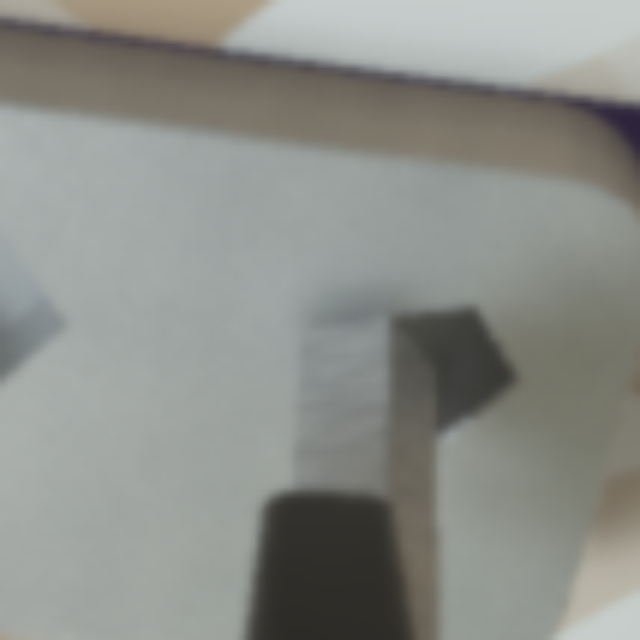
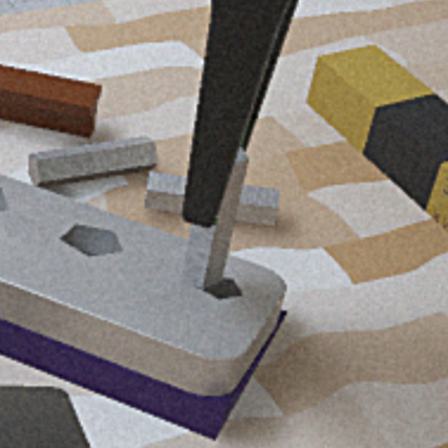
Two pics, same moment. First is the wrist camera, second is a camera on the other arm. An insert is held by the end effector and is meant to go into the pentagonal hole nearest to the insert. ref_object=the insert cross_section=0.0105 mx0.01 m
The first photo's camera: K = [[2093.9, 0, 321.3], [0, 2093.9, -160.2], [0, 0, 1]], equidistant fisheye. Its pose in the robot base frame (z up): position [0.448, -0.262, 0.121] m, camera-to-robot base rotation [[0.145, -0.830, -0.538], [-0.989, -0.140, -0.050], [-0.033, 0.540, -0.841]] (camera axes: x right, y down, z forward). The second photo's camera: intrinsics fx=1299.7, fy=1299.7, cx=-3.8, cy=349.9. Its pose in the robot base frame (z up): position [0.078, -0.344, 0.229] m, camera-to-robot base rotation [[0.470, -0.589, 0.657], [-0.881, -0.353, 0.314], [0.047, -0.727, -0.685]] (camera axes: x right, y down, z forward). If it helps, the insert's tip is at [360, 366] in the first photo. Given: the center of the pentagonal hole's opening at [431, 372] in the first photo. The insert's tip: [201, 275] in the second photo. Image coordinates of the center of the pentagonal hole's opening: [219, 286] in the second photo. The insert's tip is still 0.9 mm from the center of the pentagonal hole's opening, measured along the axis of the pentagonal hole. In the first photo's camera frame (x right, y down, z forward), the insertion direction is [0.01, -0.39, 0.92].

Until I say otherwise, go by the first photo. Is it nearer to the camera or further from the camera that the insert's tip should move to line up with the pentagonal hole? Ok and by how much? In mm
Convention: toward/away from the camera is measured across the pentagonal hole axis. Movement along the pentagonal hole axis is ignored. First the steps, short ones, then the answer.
The first photo: tip at [360, 366], pentagonal hole at [431, 372]
The second photo: tip at [201, 275], pentagonal hole at [219, 286]
Let g be the gap along the axis, d the offset away from the first photo's camera, and s the offset to the right in the first photo
s ≈ -5.2 mm
In the first photo it looks -0.8 mm out along the axis: 0.61 g + 0.79 d + 0.02 s = -0.8
In the second photo it looks 1.6 mm out along the axis: 0.87 g - 0.49 d = 1.6
Solving: g = 0.9 mm, d = -1.6 mm
Final answer: 1.6 mm further
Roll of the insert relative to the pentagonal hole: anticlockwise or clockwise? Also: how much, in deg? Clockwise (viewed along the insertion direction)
6° anticlockwise
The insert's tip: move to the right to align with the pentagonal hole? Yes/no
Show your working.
Tip at [360, 366], pentagonal hole at [431, 372]
Gap along the axis ≈ 0.9 mm
Pushed straight in, it lands at [360, 358]
Its miss has a component of 70.9 px to the left
Scale that way ≈ 13.55 px/mm
Offset = 70.9 / 13.55 = 5.2 mm
Final answer: yes
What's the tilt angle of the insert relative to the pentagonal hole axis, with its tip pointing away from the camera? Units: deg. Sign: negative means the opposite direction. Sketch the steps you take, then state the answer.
If it were straight, the insert would be seen about 37° from end-on
It's seen about 46° from end-on
Its back end leans 46 - 37 = 9° further from the camera, so its tip points nearer to the camera
Final answer: -9
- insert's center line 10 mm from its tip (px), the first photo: [358, 467]
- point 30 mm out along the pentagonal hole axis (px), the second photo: [246, 182]
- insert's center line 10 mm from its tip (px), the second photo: [207, 244]
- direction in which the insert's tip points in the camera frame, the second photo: [-0.06, 0.74, 0.67]
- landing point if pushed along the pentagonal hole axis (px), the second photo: [200, 278]
